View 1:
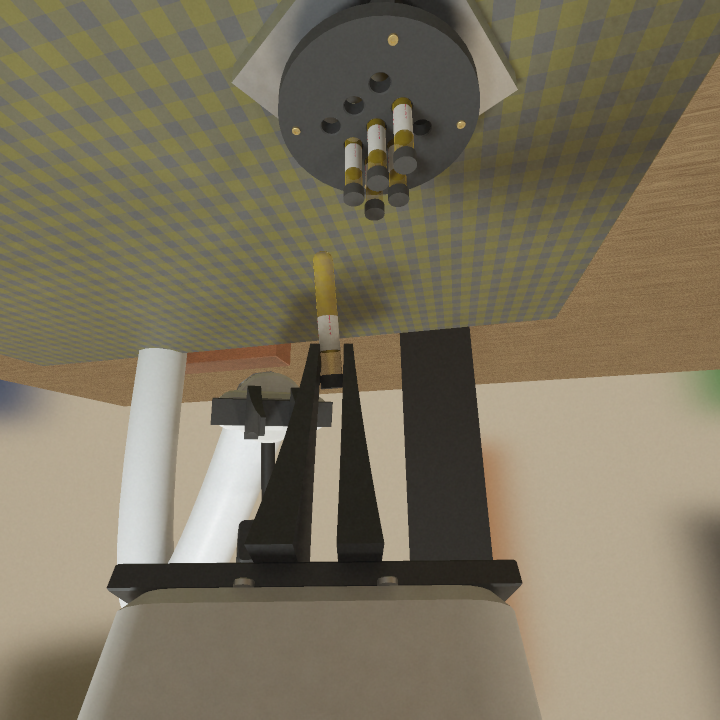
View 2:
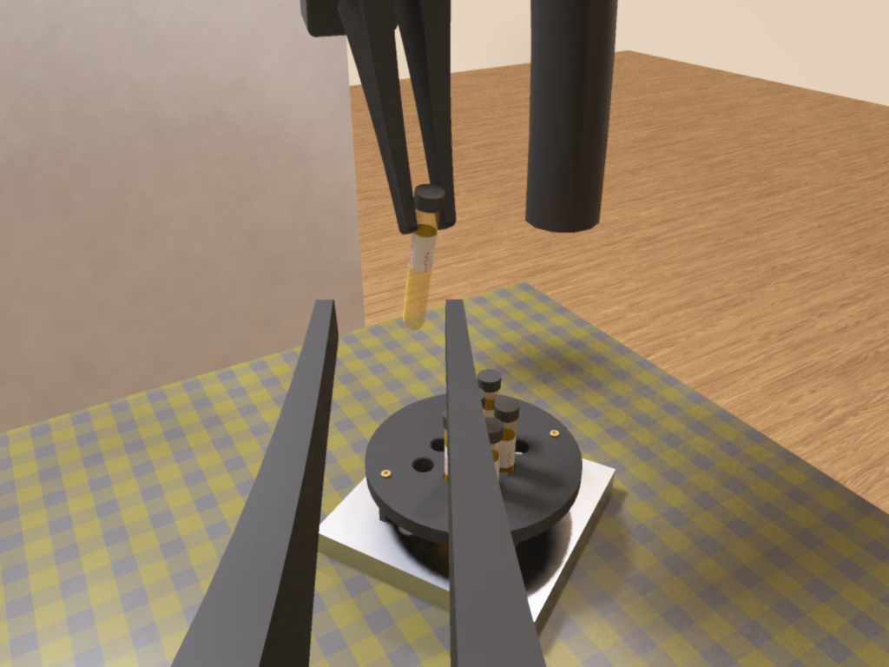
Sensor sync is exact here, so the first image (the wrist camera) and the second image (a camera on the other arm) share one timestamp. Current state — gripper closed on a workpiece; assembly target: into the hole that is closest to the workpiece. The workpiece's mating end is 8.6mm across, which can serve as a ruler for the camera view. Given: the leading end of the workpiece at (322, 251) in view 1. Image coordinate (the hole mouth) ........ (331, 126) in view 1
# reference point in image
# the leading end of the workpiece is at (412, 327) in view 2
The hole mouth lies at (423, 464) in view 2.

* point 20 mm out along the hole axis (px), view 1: (330, 159)
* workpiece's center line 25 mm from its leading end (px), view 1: (326, 307)
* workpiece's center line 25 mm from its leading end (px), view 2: (419, 274)
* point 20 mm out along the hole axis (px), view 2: (422, 427)
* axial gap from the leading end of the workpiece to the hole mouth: 69.6 mm
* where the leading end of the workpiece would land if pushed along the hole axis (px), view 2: (416, 465)
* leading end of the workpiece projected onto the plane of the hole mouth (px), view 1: (324, 126)
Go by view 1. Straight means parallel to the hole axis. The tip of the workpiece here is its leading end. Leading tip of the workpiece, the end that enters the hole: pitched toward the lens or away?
Toward the lens
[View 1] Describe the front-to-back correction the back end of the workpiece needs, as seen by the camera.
Leaning toward the camera
